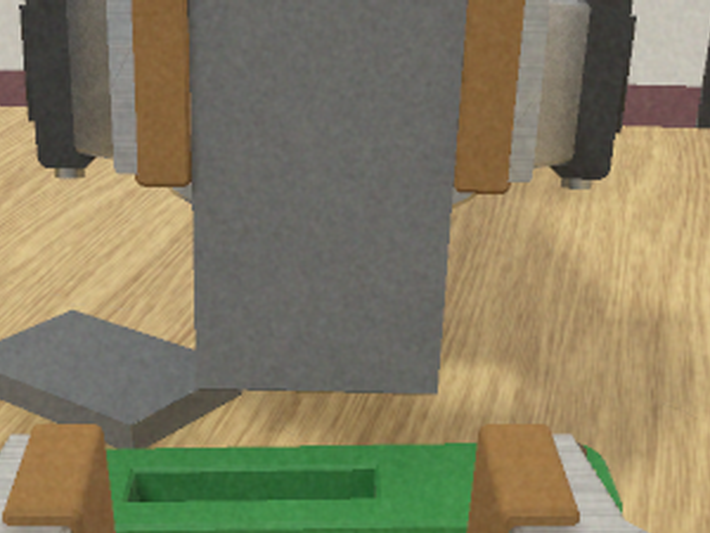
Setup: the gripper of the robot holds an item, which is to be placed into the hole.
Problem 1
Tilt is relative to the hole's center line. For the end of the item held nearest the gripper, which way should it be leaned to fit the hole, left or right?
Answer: left
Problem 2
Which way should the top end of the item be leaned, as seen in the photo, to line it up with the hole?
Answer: Left
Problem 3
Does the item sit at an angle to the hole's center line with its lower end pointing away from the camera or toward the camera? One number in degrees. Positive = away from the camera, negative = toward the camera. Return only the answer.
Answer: -9
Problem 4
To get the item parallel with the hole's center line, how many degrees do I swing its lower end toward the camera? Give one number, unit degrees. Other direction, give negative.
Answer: -9
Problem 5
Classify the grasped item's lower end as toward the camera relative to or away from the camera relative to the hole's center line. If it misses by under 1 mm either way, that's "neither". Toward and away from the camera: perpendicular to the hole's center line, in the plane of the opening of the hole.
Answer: away
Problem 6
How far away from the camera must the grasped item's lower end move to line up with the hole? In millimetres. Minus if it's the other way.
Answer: -6.3
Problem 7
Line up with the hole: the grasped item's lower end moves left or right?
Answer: left
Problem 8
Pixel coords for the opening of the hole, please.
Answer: x=252, y=482
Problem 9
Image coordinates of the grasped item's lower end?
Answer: x=316, y=385
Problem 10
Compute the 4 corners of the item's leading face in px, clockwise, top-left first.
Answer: x=200, y=375, x=433, y=381, x=437, y=395, x=195, y=389
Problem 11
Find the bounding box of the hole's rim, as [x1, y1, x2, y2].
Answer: [125, 465, 376, 500]
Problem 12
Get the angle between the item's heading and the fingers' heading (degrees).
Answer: 90°
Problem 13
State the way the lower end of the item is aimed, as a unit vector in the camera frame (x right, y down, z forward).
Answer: [-0.02, 0.90, 0.43]
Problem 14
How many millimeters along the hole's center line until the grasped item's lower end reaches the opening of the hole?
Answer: 11.8 mm
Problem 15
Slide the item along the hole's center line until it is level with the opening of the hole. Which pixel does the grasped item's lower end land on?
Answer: x=318, y=457
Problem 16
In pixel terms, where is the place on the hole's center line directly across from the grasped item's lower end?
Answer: x=247, y=408
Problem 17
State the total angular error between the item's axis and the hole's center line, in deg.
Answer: 10°
